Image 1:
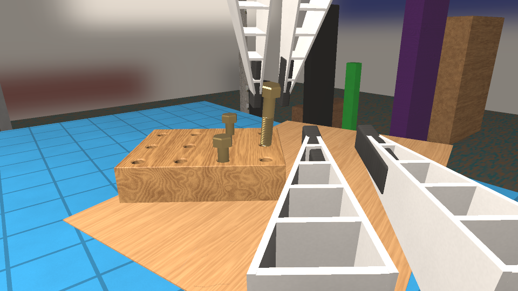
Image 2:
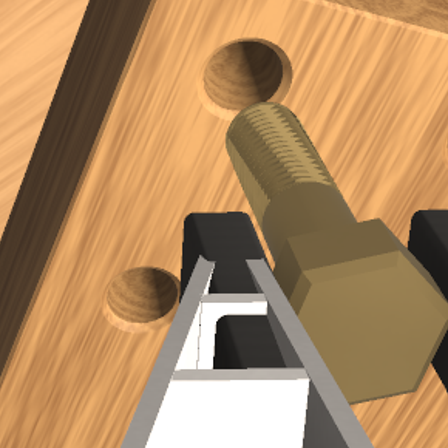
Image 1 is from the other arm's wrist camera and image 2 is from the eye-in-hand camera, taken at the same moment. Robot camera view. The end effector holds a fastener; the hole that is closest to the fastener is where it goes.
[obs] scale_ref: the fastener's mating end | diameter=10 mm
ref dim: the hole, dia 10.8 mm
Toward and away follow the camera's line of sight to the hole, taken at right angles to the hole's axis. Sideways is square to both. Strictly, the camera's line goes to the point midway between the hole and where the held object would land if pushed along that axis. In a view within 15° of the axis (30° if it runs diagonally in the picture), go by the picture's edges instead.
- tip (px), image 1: (265, 144)
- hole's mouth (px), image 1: (266, 159)
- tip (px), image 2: (263, 136)
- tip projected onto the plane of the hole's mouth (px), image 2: (245, 81)
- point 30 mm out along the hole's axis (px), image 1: (265, 126)
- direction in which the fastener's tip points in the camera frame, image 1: [-0.06, 0.87, 0.49]
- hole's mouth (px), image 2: (244, 80)
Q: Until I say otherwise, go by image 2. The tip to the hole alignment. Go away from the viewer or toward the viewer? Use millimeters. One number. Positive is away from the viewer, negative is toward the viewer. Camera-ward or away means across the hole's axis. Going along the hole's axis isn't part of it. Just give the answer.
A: 0
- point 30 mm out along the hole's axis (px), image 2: (285, 207)
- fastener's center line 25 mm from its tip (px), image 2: (302, 216)
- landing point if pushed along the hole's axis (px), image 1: (265, 159)
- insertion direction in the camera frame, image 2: [-0.02, -0.62, 0.78]
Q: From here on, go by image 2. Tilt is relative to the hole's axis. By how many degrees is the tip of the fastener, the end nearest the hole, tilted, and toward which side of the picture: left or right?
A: 3° to the left
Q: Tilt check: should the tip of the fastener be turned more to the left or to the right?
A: right
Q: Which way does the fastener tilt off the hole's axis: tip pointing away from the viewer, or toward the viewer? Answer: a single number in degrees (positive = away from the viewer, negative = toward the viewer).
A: 11
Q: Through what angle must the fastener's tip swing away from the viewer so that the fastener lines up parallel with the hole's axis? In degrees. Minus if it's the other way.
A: -11
